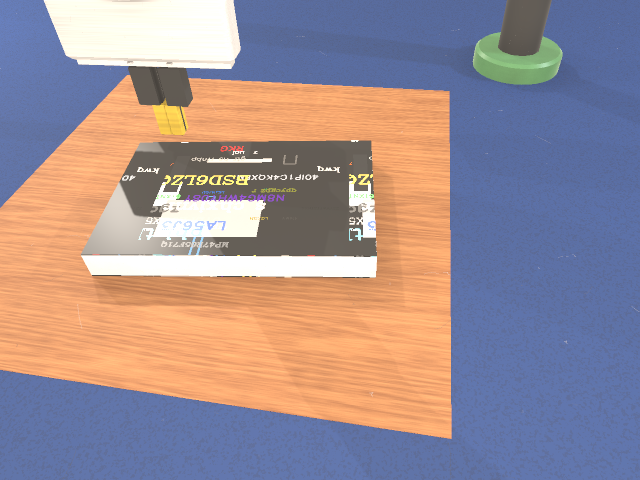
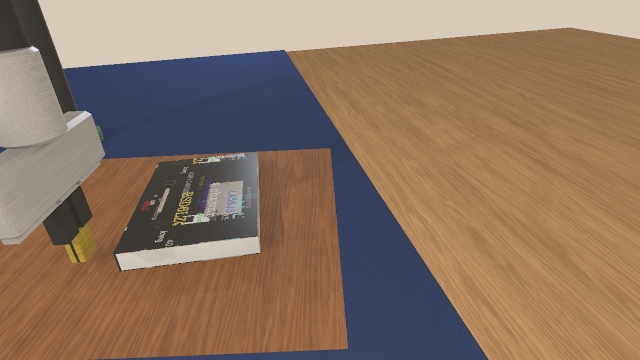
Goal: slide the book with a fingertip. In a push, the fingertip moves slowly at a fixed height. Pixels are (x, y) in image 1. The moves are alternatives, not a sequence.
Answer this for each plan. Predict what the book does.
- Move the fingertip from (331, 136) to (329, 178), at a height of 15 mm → It slides, and turns clockwise by about 20° (seen from above).
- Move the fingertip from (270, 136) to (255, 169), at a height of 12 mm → It slides along with almost no turn.
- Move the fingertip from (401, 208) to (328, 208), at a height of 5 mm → It slides along with almost no turn.
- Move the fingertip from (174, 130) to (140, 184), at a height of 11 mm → It slides, and turns counterclockwise by about 20° (seen from above).
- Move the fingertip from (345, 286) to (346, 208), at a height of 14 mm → It slides, and turns counterclockwise by about 25° (seen from above).
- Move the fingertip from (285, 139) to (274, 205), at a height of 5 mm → It slides, and turns clockwise by about 15° (seen from above).
